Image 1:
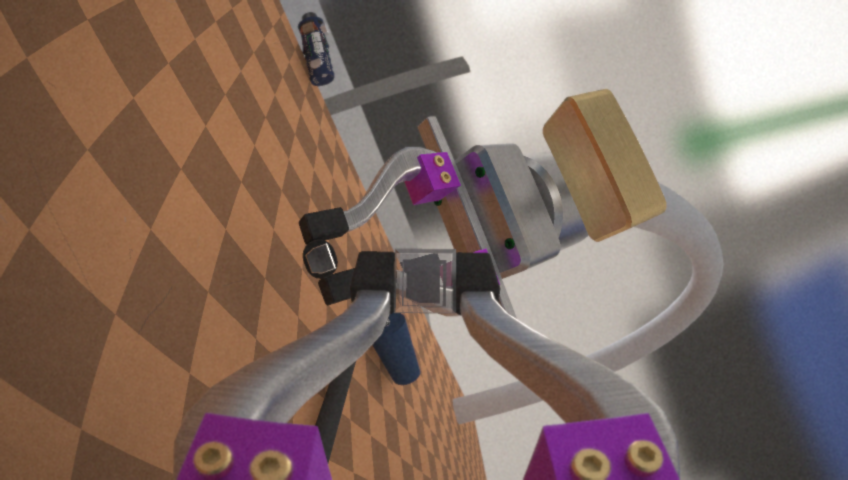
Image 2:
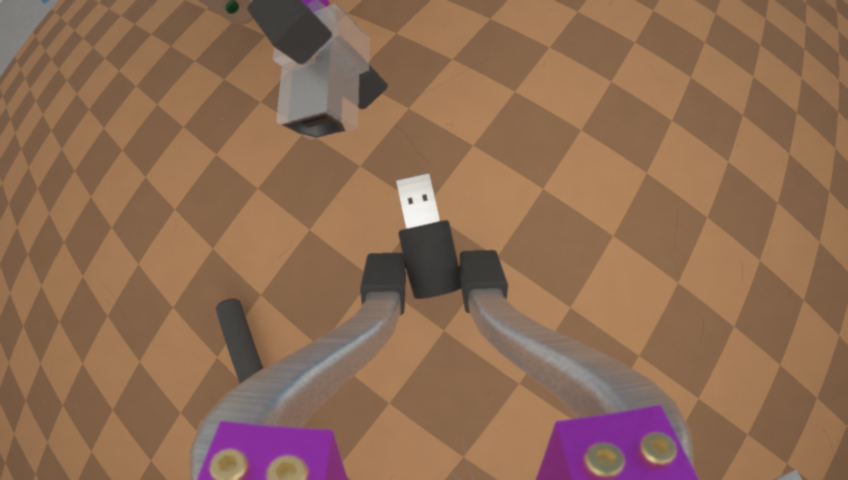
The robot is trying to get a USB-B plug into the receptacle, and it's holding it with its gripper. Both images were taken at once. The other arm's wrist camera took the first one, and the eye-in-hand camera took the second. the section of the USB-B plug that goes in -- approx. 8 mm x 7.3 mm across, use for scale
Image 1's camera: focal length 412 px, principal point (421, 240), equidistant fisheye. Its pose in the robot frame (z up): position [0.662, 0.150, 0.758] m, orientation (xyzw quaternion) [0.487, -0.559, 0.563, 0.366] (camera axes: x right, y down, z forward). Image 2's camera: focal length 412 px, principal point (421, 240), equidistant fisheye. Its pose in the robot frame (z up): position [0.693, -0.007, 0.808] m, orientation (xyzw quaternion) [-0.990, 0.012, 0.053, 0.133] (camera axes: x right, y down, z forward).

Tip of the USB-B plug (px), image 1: (319, 260)
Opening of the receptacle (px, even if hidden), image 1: (423, 285)
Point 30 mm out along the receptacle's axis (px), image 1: (421, 288)
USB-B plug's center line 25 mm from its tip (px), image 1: (320, 258)
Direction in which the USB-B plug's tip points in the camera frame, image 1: [0.24, -0.02, -0.97]
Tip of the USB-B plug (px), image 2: (412, 177)
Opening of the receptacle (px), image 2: (317, 126)
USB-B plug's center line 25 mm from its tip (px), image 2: (434, 275)
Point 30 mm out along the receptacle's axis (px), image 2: (314, 283)
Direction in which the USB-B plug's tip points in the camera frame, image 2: [-0.22, -0.97, -0.05]
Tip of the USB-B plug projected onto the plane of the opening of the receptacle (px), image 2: (412, 162)
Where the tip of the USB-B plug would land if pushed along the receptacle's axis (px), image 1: (316, 258)

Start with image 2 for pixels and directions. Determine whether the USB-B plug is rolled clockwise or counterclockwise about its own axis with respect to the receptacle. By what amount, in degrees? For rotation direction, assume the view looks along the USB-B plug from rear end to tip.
Clockwise, 21°

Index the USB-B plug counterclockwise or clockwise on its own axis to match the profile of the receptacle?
Counterclockwise

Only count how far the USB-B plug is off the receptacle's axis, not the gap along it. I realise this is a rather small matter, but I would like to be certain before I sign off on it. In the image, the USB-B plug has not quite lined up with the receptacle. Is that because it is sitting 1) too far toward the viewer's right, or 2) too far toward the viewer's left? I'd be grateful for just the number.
1

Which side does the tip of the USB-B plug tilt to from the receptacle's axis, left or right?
Left

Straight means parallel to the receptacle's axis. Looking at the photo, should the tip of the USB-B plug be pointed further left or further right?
It should be pointed further right.

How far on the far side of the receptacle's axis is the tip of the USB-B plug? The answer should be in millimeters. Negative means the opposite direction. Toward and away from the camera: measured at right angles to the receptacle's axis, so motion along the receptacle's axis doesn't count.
23.8

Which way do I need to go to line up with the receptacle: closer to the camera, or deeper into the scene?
Closer to the camera.

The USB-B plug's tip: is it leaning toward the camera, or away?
toward

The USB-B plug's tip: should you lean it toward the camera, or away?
away
